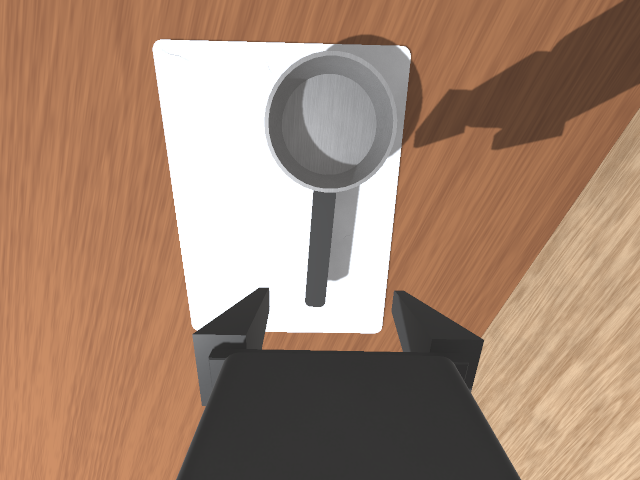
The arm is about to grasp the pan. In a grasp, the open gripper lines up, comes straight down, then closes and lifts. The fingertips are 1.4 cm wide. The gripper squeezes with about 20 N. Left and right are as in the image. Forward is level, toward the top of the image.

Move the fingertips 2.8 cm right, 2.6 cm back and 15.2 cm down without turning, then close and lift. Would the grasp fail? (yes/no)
yes

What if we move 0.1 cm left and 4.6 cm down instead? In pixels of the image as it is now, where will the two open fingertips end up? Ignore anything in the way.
(278, 264) and (377, 266)

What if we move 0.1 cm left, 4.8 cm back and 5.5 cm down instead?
(282, 315) and (371, 317)

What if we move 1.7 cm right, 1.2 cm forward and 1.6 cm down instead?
(299, 266) and (415, 269)

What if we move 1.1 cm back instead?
(270, 314) and (391, 316)

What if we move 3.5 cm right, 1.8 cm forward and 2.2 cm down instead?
(330, 253) and (444, 256)

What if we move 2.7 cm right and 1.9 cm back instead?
(316, 326) and (435, 328)

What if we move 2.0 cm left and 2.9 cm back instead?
(238, 340) and (355, 342)

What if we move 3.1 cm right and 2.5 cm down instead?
(324, 277) and (432, 280)
